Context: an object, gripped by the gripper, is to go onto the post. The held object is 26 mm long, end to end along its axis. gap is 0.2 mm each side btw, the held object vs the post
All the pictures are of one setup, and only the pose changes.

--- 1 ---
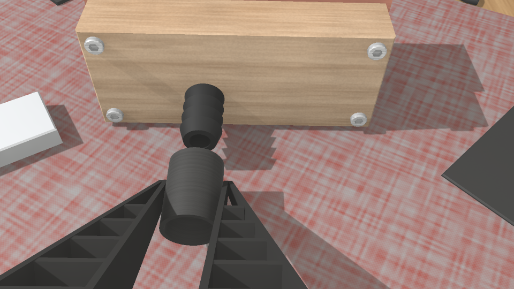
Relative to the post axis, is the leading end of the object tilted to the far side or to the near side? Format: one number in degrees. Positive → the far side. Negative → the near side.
0
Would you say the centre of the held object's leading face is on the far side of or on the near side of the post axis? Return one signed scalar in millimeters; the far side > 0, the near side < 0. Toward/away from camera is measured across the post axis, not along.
0.1
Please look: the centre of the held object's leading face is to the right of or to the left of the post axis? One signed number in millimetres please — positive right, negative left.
-0.1

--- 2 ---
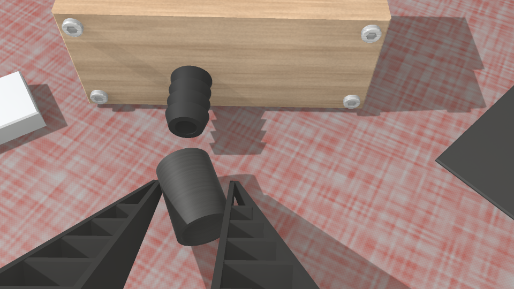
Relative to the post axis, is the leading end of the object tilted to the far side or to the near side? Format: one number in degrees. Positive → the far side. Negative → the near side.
5
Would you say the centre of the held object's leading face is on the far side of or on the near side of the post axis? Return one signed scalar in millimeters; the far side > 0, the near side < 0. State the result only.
5.7
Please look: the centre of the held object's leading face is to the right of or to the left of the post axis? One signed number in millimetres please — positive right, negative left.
0.5
